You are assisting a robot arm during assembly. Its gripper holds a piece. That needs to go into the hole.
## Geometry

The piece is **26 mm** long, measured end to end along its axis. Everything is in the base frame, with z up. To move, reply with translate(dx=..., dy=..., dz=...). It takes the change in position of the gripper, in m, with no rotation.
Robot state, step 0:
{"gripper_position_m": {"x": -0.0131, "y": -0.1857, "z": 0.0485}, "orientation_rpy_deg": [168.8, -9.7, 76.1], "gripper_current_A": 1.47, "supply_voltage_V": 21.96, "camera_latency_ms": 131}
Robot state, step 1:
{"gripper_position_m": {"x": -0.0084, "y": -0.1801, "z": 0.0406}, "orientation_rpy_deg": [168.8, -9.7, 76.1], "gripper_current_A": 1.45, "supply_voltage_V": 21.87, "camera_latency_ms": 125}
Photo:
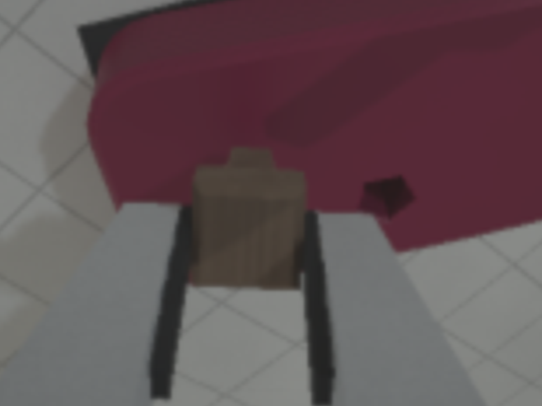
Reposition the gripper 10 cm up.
translate(dx=0.0000, dy=0.0000, dz=0.1000)
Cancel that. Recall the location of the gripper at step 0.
{"x": -0.0131, "y": -0.1857, "z": 0.0485}
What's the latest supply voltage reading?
21.87 V
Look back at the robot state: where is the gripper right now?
{"x": -0.0084, "y": -0.1801, "z": 0.0406}
